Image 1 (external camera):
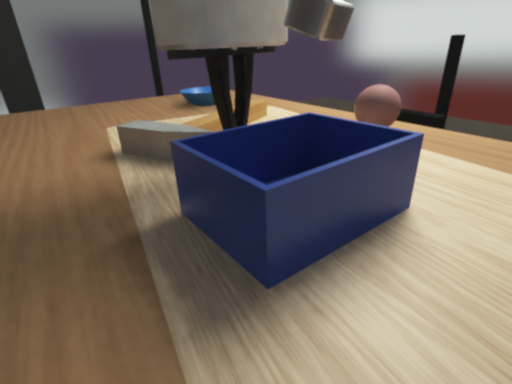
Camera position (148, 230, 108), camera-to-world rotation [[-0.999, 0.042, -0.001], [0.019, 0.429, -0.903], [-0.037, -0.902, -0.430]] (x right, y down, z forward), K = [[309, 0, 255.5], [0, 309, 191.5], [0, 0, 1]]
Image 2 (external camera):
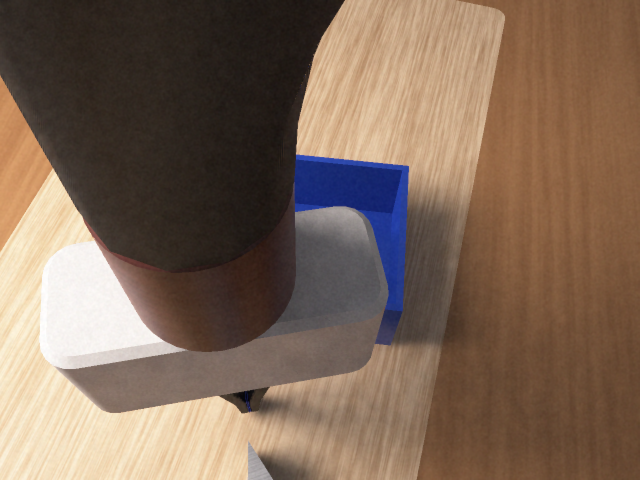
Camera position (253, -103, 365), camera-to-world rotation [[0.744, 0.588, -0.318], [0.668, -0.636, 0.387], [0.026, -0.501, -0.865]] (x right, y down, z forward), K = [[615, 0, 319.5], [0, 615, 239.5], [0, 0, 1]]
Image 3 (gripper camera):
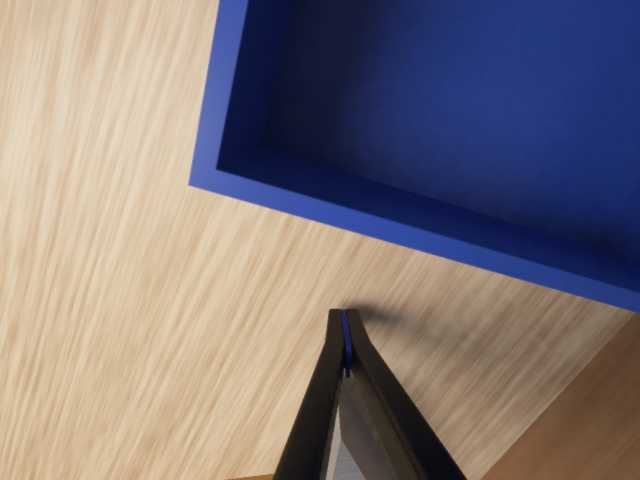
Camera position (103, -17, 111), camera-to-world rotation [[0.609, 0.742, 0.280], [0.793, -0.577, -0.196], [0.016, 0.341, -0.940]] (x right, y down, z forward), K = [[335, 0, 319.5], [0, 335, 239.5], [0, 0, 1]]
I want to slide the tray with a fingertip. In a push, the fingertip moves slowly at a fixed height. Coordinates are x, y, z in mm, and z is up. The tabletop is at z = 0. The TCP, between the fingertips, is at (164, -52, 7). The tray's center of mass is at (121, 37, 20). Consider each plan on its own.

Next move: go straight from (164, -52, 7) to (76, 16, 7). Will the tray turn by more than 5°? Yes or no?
Yes

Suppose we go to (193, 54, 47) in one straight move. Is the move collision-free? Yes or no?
No

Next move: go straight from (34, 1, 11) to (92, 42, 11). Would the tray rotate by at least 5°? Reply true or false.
true

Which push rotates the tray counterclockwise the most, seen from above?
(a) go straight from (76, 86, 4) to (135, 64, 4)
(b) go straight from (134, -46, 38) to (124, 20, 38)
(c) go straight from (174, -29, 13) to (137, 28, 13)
(c)

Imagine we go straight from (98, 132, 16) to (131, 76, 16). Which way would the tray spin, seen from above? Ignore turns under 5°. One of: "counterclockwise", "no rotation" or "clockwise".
clockwise

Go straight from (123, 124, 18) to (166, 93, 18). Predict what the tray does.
It slides, and turns clockwise by about 25° (seen from above).
